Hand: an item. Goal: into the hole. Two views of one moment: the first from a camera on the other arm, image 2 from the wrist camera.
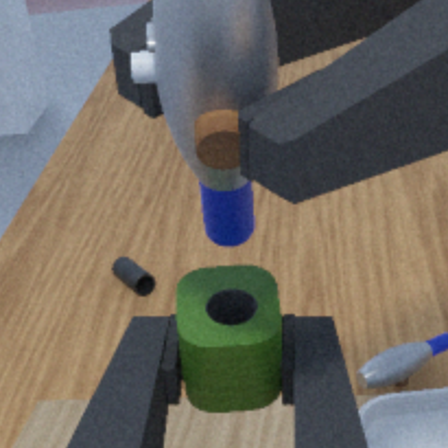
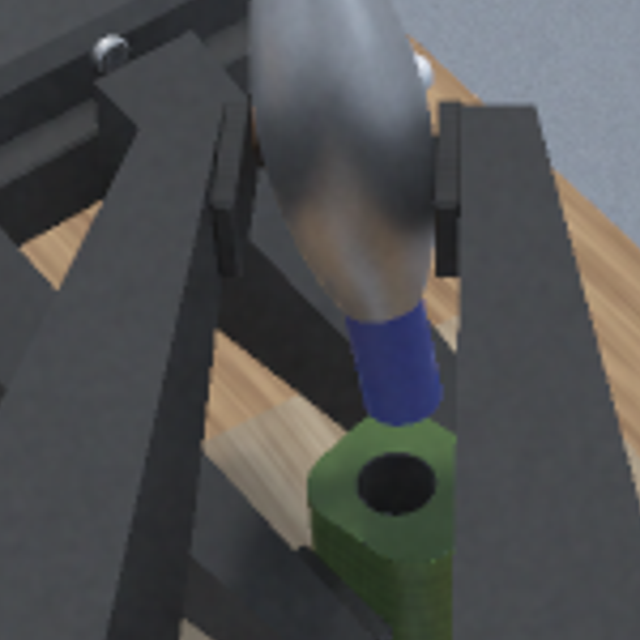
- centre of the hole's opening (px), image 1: [231, 306]
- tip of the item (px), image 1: [229, 228]
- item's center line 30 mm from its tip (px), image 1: [216, 69]
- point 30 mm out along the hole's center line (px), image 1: [221, 147]
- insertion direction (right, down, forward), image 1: [0.00, 0.68, 0.73]
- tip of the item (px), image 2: [404, 401]
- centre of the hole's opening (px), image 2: [395, 483]
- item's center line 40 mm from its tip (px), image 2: [324, 34]
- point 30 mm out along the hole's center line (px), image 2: [386, 269]
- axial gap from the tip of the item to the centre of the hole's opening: 14.3 mm
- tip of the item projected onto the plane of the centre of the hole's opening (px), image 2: [408, 496]
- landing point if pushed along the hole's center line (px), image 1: [233, 297]
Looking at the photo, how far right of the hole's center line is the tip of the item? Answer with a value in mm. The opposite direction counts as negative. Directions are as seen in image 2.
1.2
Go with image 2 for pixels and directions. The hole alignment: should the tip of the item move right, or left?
left
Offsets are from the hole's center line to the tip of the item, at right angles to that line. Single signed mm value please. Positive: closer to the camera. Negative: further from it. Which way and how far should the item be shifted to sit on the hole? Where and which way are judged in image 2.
-1.7
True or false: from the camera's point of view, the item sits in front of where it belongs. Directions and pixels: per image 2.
True
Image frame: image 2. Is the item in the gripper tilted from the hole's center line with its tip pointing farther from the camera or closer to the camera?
closer
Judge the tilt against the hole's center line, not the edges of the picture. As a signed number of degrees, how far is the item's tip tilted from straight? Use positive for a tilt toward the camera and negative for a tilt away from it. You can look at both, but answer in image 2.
+8°
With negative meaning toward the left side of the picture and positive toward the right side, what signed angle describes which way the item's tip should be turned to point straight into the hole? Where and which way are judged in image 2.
-8°
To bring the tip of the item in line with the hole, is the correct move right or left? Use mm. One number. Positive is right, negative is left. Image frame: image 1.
-0.5
